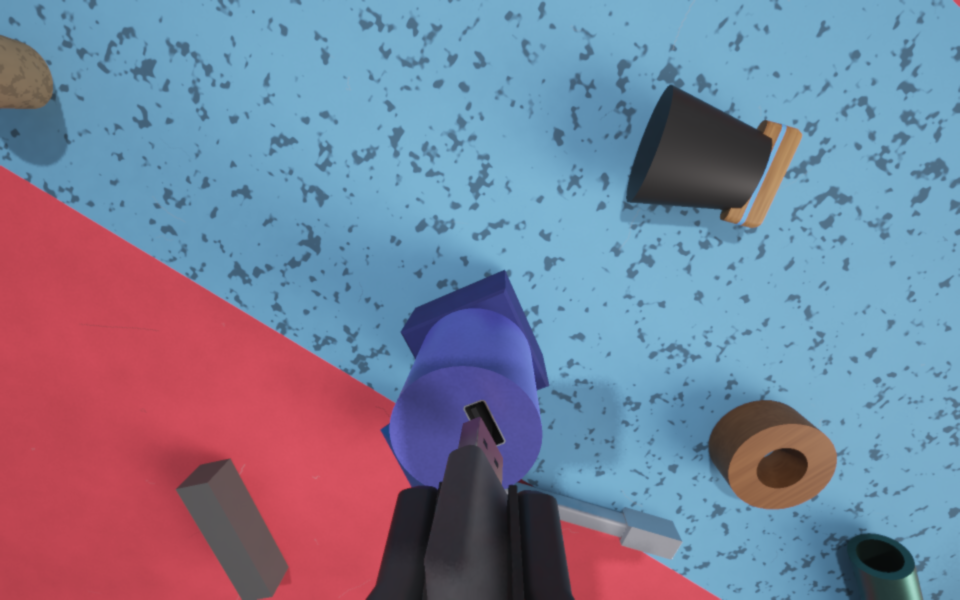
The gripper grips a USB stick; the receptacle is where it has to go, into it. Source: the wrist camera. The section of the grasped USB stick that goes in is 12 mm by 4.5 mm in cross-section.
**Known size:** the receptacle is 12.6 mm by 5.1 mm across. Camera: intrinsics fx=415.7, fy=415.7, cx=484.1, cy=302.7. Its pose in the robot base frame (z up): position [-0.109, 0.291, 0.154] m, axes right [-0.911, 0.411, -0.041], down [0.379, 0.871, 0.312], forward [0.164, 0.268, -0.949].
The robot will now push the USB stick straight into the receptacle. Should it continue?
Yes. It's lined up and straight, so slide it straight in.

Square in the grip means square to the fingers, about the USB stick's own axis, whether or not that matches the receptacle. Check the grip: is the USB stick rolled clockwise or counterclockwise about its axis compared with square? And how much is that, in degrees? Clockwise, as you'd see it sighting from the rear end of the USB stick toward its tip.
28 degrees counterclockwise

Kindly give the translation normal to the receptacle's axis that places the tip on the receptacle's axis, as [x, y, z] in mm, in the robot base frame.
[0.1, 0.3, 0.0]

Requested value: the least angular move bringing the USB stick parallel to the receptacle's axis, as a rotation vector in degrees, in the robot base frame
[-2, -1, 0]

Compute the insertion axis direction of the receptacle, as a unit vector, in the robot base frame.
[0.00, 0.00, -1.00]

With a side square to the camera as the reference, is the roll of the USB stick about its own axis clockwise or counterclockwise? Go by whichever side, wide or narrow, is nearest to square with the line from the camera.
counterclockwise

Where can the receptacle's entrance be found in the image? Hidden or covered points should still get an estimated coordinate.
[484, 425]

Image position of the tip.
[483, 440]

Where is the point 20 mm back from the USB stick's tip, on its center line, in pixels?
[475, 508]

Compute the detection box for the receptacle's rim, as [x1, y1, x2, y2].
[463, 400, 504, 448]

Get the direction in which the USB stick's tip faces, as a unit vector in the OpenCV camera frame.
[0.07, -0.29, 0.95]

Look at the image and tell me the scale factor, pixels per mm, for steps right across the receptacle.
4.2

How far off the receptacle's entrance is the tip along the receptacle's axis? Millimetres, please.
6 mm

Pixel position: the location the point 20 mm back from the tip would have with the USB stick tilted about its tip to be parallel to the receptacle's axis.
[478, 510]

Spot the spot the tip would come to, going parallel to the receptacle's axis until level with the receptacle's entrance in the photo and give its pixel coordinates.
[484, 424]

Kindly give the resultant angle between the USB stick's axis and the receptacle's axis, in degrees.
2
